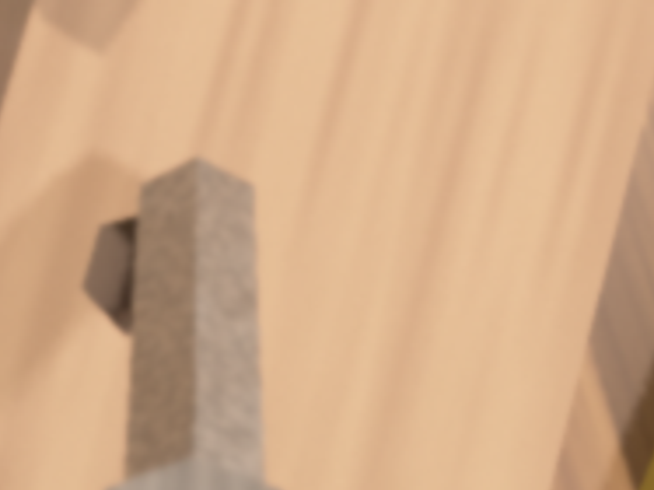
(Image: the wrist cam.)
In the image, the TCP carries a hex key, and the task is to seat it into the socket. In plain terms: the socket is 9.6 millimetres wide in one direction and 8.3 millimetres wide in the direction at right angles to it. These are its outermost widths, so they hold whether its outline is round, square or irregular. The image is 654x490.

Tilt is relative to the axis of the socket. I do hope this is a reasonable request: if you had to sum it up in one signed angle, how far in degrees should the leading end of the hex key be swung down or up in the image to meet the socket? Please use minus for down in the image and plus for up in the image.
-26°
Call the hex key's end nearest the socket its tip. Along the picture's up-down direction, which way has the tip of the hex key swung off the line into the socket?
Upward
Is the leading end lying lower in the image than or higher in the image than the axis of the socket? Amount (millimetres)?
higher, 5.6 mm
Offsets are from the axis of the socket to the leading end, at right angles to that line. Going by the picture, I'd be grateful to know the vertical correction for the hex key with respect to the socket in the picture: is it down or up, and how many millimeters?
Down, 5.6 mm
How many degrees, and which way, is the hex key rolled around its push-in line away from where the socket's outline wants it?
19° counterclockwise.
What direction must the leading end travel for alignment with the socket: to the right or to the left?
left
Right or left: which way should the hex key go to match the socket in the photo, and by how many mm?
Left, 1.7 mm
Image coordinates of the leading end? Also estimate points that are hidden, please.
(196, 209)
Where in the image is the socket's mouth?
(143, 272)
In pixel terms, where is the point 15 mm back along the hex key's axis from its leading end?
(195, 337)
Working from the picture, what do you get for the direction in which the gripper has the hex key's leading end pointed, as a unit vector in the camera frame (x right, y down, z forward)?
[0.01, -0.33, 0.94]
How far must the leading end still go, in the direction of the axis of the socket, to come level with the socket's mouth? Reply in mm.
Unclear when looking along the axis: probably 6 to 24 mm. A look from the side would help.
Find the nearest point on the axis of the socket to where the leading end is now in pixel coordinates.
(172, 292)
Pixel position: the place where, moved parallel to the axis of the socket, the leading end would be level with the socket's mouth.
(166, 194)
